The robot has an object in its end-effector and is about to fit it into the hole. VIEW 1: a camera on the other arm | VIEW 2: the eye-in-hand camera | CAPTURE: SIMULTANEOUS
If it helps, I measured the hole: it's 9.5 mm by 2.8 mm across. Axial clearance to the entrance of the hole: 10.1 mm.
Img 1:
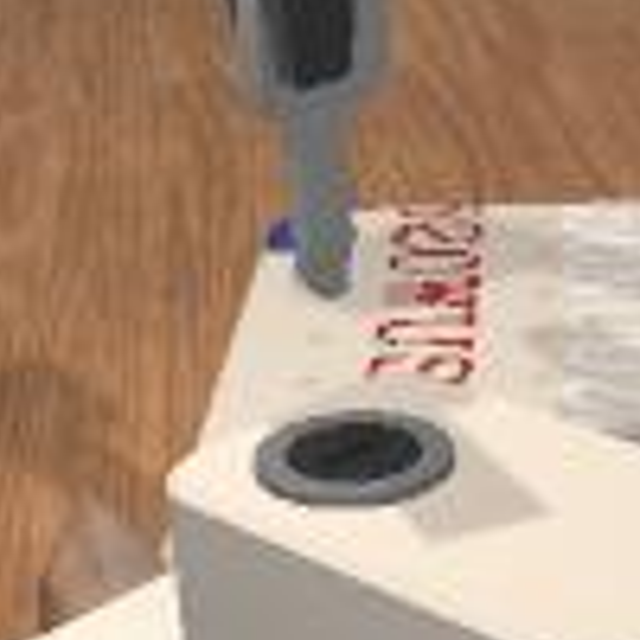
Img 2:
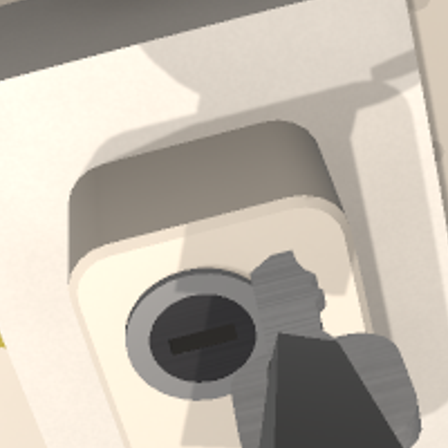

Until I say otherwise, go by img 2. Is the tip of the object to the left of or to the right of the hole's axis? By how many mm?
right, 13 mm

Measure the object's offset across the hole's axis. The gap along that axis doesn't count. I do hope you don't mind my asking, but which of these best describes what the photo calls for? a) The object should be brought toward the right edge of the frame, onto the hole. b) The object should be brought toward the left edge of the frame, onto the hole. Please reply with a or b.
b

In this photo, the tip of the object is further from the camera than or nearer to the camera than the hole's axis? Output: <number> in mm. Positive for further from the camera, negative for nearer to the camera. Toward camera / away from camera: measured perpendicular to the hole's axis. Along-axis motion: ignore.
-16

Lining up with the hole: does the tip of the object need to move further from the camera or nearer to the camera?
further

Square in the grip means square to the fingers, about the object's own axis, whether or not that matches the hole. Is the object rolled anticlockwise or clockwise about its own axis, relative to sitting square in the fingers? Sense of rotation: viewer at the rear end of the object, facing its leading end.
anticlockwise

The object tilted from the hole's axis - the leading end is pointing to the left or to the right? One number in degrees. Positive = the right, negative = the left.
0.1
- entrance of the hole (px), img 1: (353, 452)
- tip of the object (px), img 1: (333, 294)
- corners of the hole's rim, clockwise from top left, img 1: (312, 463), (375, 433), (393, 440), (330, 470)
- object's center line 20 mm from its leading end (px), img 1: (321, 121)
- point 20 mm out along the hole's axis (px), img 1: (342, 275)
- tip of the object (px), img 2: (283, 260)
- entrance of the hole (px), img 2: (202, 339)
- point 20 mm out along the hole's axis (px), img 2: (217, 428)
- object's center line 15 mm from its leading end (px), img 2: (301, 326)
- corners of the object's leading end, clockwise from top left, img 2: (271, 255), (291, 249), (295, 265), (274, 270)
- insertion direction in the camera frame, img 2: [-0.12, -0.43, 0.90]
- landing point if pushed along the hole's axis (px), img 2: (271, 220)
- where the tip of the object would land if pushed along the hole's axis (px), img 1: (339, 376)
